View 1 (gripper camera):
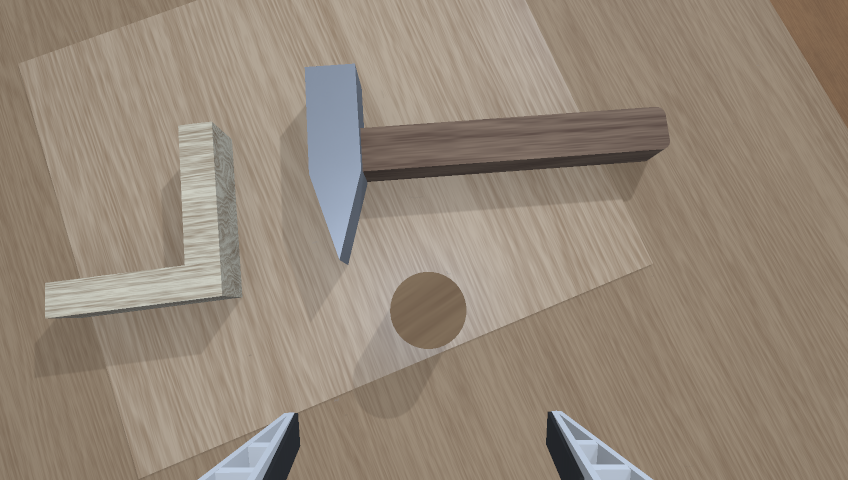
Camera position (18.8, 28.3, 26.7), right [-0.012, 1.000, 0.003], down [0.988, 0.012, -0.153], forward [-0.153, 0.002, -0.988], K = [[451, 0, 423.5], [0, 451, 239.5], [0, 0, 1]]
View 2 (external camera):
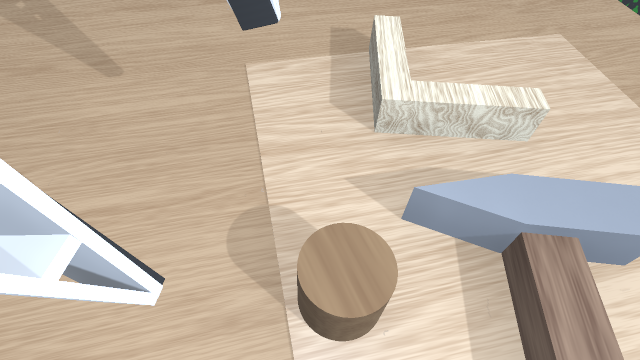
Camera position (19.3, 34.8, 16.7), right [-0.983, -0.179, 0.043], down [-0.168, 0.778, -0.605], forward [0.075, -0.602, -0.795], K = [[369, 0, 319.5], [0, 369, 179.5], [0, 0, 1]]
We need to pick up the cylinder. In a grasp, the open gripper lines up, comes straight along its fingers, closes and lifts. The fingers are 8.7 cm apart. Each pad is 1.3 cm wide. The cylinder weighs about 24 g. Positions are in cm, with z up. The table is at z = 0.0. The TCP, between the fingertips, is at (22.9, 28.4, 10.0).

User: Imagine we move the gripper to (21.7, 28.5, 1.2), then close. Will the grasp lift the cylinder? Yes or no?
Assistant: No
